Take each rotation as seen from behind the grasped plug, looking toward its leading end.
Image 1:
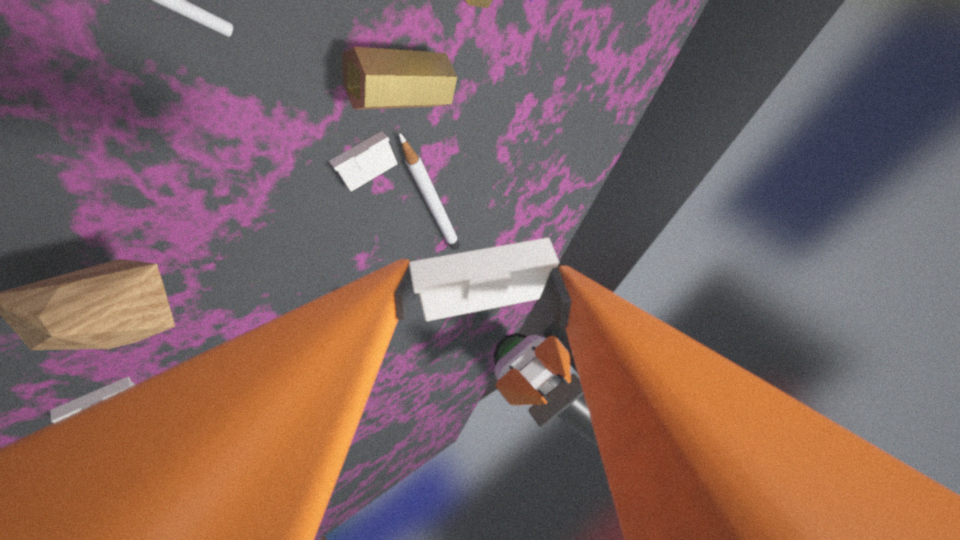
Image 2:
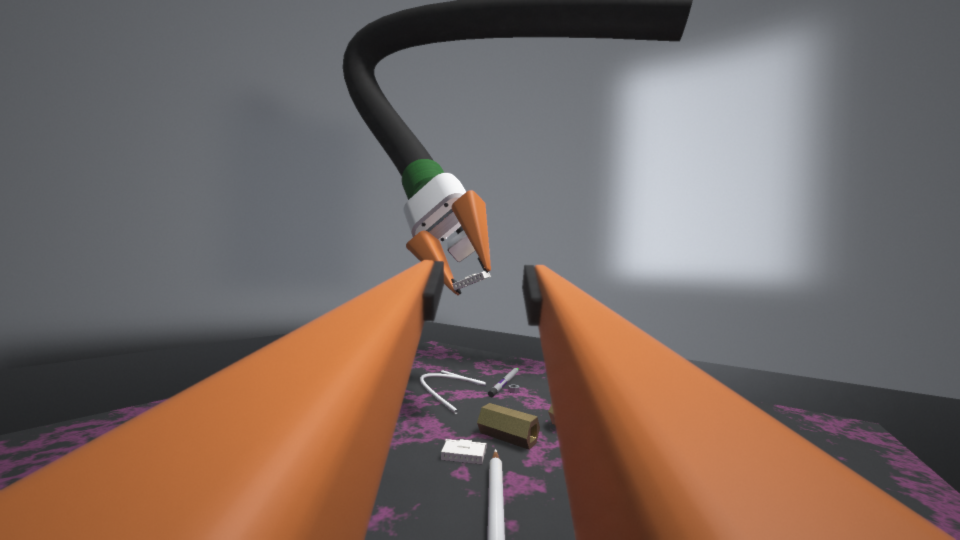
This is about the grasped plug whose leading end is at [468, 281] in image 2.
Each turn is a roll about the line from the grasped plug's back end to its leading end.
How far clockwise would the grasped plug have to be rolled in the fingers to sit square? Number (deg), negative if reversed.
16
